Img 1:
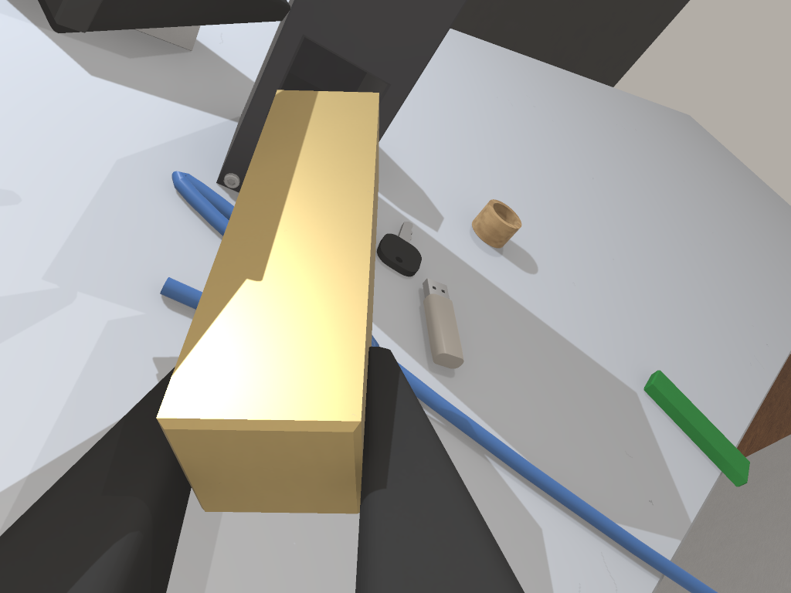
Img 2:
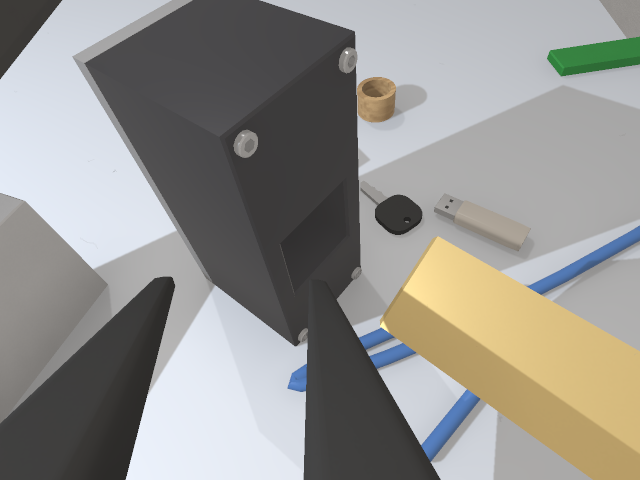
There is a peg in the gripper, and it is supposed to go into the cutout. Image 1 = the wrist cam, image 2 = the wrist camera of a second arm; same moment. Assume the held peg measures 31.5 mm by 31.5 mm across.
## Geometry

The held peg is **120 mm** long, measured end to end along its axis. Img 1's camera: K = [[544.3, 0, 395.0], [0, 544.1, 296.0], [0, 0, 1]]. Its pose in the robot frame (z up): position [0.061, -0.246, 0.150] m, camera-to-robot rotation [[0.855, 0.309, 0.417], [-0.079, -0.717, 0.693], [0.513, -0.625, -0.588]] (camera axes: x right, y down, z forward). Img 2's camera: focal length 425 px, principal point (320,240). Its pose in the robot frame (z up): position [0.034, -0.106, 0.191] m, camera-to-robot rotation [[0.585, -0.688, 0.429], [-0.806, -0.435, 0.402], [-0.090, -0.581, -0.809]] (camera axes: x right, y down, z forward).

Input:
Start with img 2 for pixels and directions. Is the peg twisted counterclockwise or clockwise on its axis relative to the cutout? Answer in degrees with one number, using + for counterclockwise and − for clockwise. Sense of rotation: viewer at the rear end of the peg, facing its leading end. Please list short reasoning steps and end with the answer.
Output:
Across its leading end, its midline runs from (391,320) to (439,246)
Matched to the cutout, that would run from (389,315) to (438,254)
So it's rolled about 29° counterclockwise
Answer: +29
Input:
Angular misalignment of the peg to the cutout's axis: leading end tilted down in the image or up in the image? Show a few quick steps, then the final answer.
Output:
Leading end at (415,283)
50 mm back along its center line: (567,381)
If it were straight, that would be at (570,376)
The difference has a component of 6.4 px down in the image
At about 3.58 px/mm, that's 6.4 / 3.58 = 1.8 mm
Its rear end leans asin(1.8 / 50) = 2° that way, so its leading end points up in the image
Answer: up
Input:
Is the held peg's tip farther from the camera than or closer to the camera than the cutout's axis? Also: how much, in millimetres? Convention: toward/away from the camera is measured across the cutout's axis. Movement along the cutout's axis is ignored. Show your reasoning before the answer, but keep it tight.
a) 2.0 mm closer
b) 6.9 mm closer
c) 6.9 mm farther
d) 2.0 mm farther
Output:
Img 2: leading end at (415,283), cutout at (319,239)
Img 1: leading end at (331,136), cutout at (326,101)
Let g be the gap along the axis, d the offset away from img 2's camera, and s the offset downward in img 2
s ≈ -4.0 mm
In img 2 it looks 34.4 mm out along the axis: 0.91 g + 0.43 d + 0.01 s = 34.4
In img 1 it looks 10.5 mm out along the axis: 0.42 g + 0.9 d + 0.13 s = 10.5
Solving: g = 41.1 mm, d = -6.9 mm
Answer: b
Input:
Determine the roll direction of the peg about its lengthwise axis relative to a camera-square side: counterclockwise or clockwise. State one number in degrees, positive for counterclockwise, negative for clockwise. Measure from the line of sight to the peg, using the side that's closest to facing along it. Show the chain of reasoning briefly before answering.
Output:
Across its leading end, its midline runs from (391,320) to (439,246)
Square to the camera, that would run from (390,320) to (439,246)
So it's rolled about 2° counterclockwise
Answer: +2
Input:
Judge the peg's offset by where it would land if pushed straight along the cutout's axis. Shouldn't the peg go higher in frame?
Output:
No
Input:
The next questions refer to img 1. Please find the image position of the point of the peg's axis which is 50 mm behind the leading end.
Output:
(315,228)
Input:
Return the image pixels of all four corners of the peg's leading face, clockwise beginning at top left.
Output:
(282,92), (375,94), (375,175), (292,173)
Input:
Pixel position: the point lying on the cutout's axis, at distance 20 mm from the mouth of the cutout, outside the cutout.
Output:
(323,125)
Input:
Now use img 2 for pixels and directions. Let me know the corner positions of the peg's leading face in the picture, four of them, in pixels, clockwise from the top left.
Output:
(432,238), (444,253), (400,321), (379,320)
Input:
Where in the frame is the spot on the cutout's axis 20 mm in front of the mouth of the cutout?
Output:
(361,265)
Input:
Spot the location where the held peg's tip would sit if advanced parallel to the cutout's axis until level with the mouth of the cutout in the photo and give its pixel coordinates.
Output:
(317,226)
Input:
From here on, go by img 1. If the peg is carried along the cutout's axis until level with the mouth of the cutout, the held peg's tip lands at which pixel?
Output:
(336,83)
